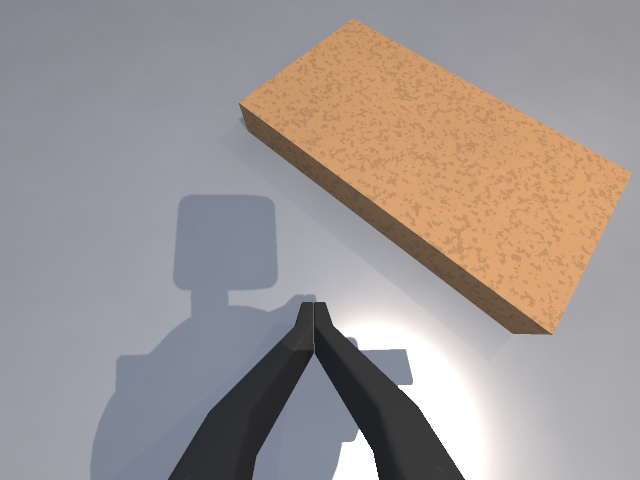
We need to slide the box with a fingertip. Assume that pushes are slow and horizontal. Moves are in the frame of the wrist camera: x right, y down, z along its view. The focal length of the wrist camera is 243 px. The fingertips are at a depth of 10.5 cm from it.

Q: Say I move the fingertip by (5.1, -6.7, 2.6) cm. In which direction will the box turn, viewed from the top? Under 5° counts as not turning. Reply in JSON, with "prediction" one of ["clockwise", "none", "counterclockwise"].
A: {"prediction": "none"}

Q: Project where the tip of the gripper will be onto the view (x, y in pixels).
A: (408, 176)

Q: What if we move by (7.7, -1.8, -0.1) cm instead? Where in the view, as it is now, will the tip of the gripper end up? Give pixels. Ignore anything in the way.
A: (492, 275)
